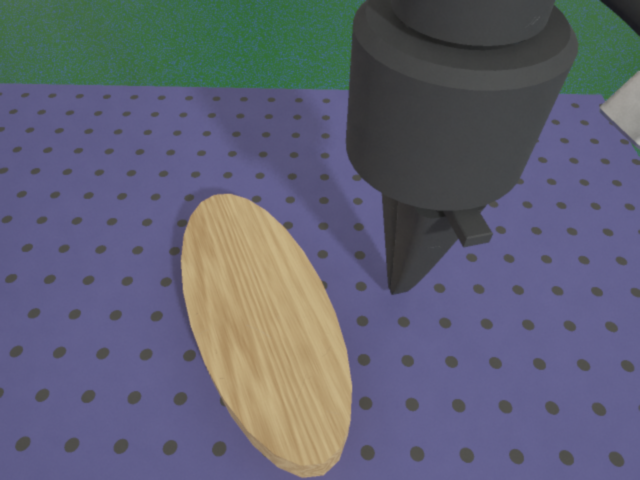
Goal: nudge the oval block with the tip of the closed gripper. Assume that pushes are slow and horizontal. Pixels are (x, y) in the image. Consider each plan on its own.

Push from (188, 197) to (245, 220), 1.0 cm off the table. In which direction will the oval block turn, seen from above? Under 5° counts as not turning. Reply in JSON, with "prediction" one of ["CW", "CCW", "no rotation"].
{"prediction": "CW"}

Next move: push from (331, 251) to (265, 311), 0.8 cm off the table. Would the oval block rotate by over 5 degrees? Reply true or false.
false

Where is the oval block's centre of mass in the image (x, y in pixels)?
(260, 312)
